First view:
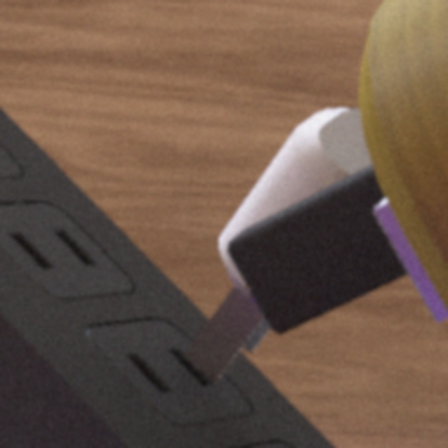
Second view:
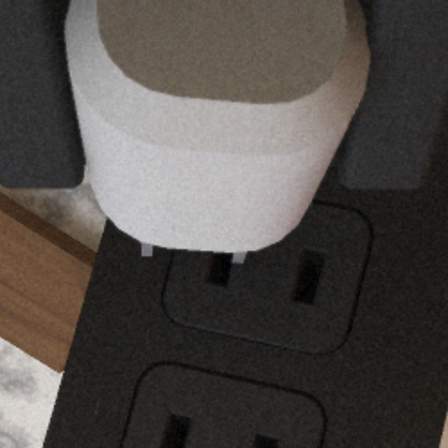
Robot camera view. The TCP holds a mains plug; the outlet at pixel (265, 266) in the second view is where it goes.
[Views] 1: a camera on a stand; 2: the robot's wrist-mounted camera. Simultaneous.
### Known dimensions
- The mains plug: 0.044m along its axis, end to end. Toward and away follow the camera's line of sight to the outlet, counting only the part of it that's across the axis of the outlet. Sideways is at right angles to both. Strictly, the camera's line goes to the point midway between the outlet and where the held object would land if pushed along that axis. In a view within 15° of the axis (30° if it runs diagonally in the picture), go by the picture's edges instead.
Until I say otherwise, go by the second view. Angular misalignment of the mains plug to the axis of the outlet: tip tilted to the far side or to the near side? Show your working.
Tip at (193, 238)
30 mm back along its center line: (209, 118)
If it were straight, that would be at (149, 113)
The difference has a component of 17.7 px to the near side
At about 9.3 px/mm, that's 17.7 / 9.3 = 1.9 mm
Its back end leans asin(1.9 / 30) = 4° that way, so its tip points to the far side
Final answer: Far side
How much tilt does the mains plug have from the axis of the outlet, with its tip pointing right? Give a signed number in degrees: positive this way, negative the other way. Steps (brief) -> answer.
Tip at (193, 238)
30 mm back along its center line: (209, 118)
If it were straight, that would be at (149, 113)
The difference has a component of 57.1 px right
At about 10.12 px/mm, that's 57.1 / 10.12 = 5.6 mm
Its back end leans asin(5.6 / 30) = 11° that way, so its tip points left
Final answer: -11
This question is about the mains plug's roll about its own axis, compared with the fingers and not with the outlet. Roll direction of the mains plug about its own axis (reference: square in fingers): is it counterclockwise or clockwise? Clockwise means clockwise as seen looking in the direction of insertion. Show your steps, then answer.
Across its tip, its midline runs from (142, 235) to (243, 242)
Square in the fingers, that would run from (142, 237) to (243, 240)
So it's rolled about 3° clockwise
Final answer: Clockwise
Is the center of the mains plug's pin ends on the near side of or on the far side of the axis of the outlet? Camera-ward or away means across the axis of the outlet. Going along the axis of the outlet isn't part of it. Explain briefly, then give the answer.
The second view: tip at (193, 238), outlet at (265, 266)
The first view: tip at (218, 354), outlet at (170, 370)
Let g be the gap along the axis, d the offset away from the second view's camera, and s the offset to the right in the second view
s ≈ -9.1 mm
In the second view it looks 5.1 mm out along the axis: 0.37 g + 0.92 d + 0.11 s = 5.1
In the first view it looks 6.5 mm out along the axis: 0.92 g + 0.05 d - 0.39 s = 6.5
Solving: g = 2.9 mm, d = 5.5 mm
Final answer: Far side
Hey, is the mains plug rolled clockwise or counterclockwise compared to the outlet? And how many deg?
Counterclockwise, 12 degrees
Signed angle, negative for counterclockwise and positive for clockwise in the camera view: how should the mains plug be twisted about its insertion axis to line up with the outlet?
12°
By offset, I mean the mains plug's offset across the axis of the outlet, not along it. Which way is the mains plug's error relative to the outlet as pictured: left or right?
Left
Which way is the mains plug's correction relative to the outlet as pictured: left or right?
Right
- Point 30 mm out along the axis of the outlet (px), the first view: (287, 222)
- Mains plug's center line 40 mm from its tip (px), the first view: (354, 168)
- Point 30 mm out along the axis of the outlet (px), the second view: (252, 154)
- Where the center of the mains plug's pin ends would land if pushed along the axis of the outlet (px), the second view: (196, 247)
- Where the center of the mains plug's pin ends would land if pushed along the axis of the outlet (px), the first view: (207, 368)
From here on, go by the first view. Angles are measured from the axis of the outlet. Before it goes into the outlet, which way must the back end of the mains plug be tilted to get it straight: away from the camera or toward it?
The back end must be tilted 11° away from the camera.
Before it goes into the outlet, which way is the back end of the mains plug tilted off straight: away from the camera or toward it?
The back end is tilted 11° toward the camera.
